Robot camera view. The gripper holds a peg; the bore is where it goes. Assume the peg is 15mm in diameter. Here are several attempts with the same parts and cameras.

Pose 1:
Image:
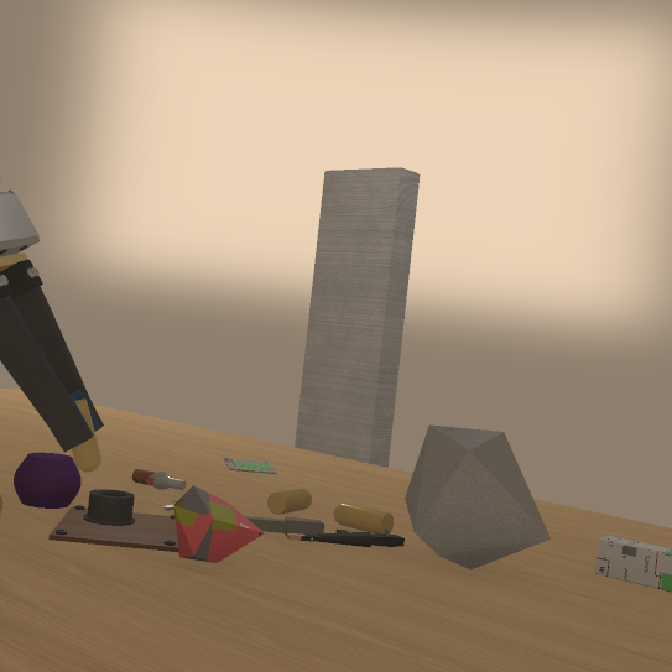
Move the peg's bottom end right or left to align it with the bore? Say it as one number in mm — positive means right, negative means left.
13.2

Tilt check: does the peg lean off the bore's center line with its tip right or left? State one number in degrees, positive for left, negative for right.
-20.2

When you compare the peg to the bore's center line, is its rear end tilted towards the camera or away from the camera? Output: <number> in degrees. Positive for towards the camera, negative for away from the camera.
4.4

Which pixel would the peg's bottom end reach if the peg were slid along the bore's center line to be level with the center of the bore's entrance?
[88, 494]

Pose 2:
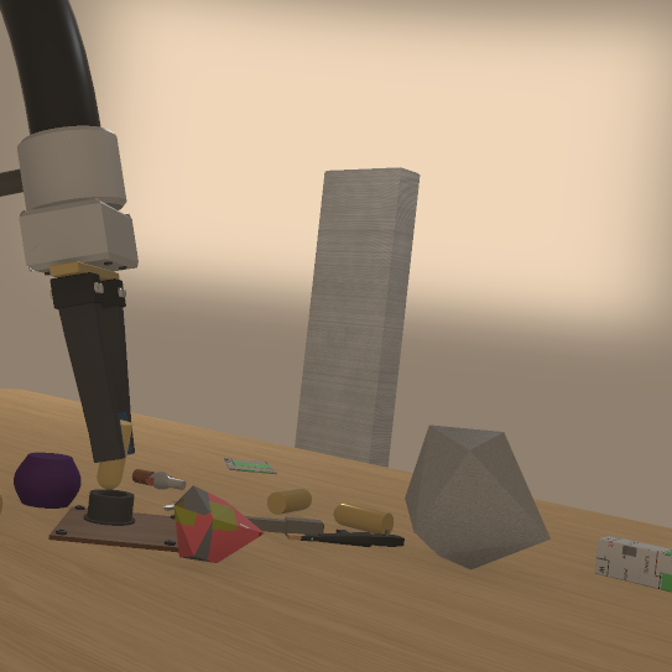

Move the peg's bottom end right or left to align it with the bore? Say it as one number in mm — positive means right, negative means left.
3.2

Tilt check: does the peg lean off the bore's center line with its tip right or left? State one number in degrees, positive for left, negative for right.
4.7

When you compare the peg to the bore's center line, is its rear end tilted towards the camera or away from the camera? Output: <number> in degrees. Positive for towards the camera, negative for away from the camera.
4.2

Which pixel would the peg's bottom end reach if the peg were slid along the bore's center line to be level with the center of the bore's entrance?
[107, 490]

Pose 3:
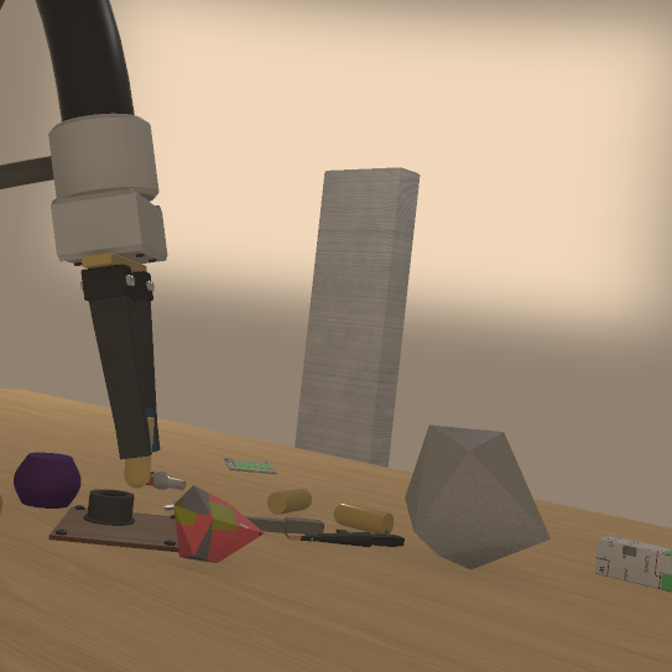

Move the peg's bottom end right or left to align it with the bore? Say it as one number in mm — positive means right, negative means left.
-13.3

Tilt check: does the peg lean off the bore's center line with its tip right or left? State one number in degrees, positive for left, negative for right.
-2.0

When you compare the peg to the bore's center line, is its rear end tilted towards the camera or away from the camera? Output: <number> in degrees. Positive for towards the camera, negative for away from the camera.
-0.5

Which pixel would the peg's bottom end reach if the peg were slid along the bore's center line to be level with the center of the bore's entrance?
[135, 498]

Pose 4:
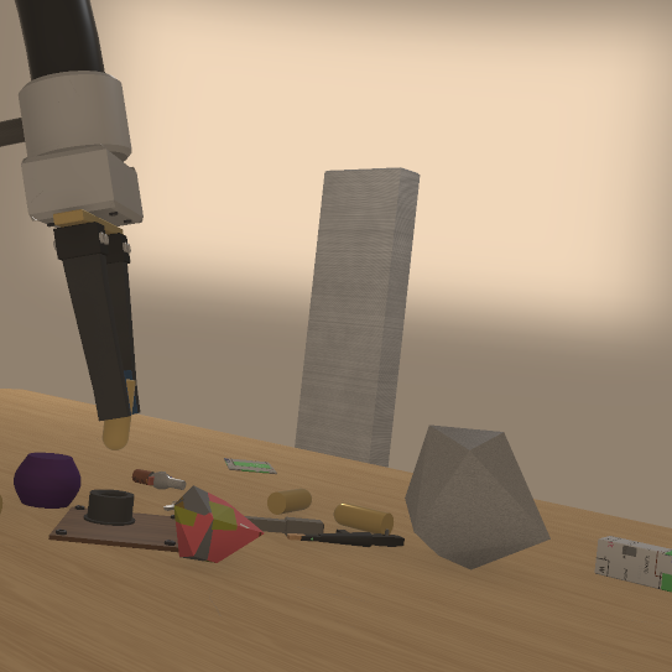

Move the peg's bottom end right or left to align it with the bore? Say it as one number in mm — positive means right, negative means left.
1.6

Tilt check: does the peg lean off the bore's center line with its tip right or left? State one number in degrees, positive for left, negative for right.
0.7

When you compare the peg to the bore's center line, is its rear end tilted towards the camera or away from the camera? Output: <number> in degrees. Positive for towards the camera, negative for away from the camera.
-0.8

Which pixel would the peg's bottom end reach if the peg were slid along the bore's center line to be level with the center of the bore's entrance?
[108, 497]

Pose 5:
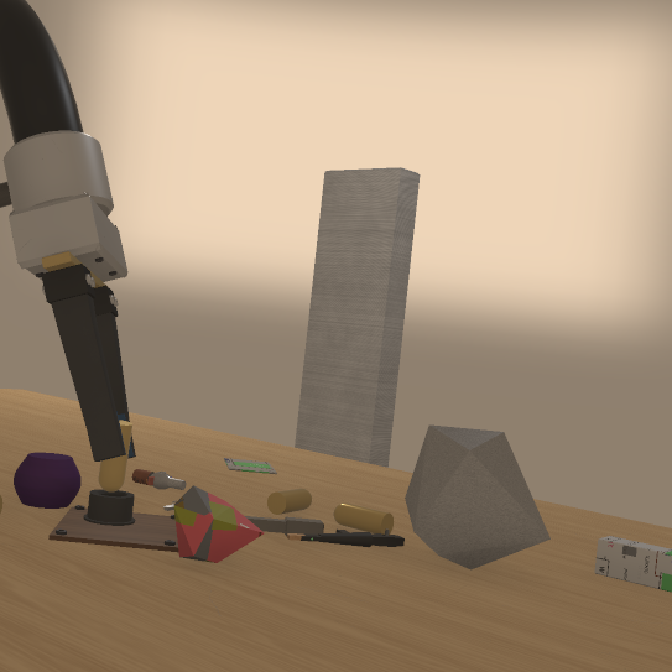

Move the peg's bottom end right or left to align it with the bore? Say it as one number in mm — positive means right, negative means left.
1.5

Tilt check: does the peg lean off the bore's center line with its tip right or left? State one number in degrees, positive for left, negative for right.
1.9

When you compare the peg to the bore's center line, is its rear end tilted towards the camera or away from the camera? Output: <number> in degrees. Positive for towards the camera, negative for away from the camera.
4.8

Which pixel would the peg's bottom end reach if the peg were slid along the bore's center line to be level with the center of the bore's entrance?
[109, 495]
